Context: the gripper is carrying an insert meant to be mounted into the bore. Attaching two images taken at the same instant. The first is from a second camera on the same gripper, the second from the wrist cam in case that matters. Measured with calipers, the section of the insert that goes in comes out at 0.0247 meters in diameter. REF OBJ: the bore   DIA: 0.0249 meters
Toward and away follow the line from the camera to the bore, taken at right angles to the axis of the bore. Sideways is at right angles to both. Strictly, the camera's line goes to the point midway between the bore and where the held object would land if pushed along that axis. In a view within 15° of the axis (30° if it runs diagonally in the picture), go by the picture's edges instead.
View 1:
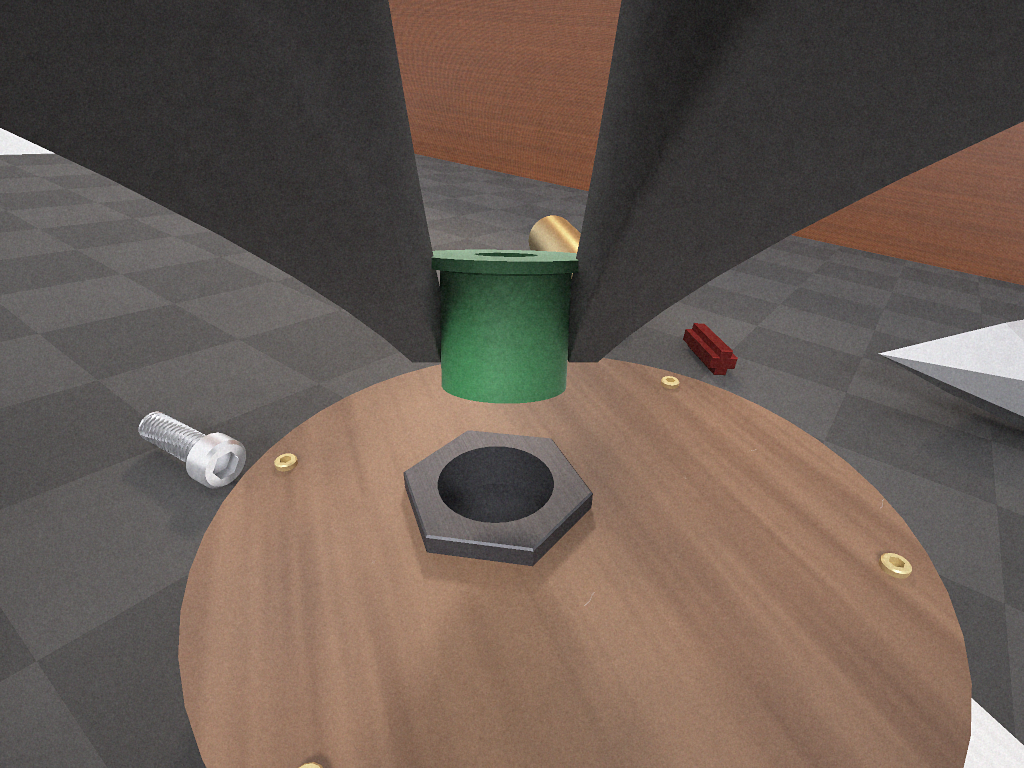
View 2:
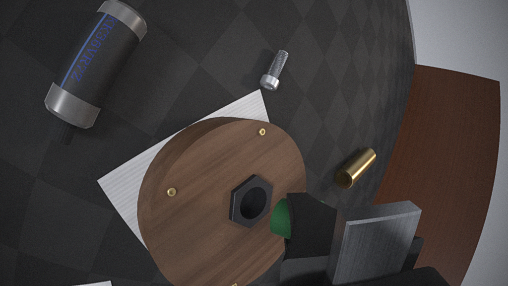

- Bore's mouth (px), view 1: (495, 481)
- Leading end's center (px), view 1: (503, 384)
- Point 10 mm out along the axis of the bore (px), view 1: (495, 443)
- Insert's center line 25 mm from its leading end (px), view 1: (506, 255)
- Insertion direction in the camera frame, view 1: [0.00, 0.86, 0.50]
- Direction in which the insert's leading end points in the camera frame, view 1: [-0.02, 0.96, 0.27]
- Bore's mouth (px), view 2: (253, 203)
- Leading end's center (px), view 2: (279, 215)
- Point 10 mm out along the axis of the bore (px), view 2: (263, 208)
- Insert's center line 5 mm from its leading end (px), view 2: (286, 218)
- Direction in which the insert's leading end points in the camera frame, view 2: [-0.82, -0.13, 0.56]
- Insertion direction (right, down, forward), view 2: [-0.65, -0.16, 0.74]
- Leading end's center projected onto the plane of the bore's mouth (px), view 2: (256, 204)
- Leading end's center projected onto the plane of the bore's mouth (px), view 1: (503, 473)
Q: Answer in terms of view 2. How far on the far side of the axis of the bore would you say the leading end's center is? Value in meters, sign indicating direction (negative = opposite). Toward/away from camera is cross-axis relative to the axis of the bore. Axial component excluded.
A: 0.0032
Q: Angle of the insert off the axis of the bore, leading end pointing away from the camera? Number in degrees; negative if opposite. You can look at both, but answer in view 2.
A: -11.8
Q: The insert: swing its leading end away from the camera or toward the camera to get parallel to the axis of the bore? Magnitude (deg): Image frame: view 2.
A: Away, 11.8°
